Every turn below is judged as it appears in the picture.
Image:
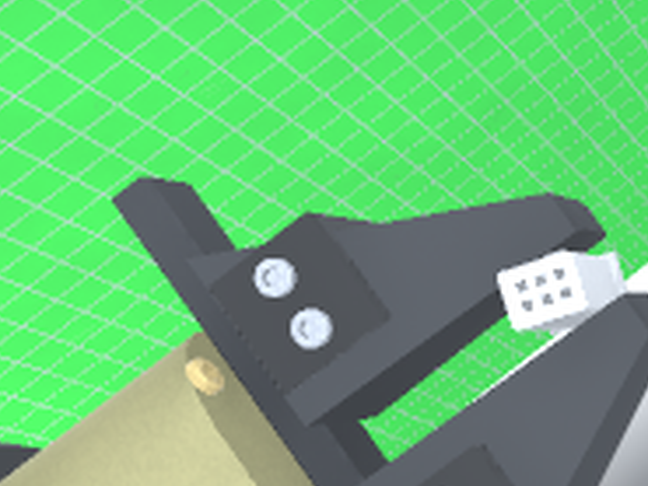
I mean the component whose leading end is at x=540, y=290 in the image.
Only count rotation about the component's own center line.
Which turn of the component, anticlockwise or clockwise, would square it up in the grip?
anticlockwise

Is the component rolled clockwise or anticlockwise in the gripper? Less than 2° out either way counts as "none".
clockwise
